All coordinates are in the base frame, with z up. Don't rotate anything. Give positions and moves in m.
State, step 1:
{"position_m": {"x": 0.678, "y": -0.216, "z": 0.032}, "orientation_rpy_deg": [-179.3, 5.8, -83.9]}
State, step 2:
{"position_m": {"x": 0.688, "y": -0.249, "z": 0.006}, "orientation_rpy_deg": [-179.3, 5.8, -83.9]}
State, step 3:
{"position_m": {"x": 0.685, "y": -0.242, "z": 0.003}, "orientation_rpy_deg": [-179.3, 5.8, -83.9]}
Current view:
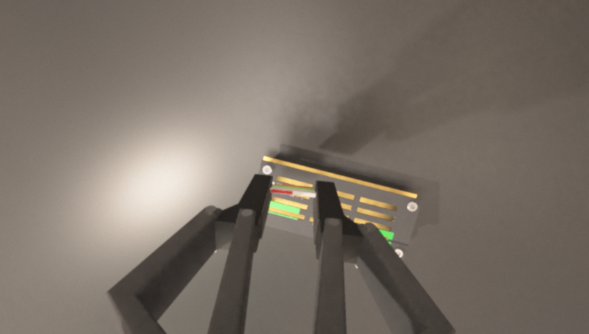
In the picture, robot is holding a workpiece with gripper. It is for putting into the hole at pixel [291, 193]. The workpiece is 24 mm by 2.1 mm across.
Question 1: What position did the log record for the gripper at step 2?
{"x": 0.688, "y": -0.249, "z": 0.006}
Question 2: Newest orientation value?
[-179.3, 5.8, -83.9]
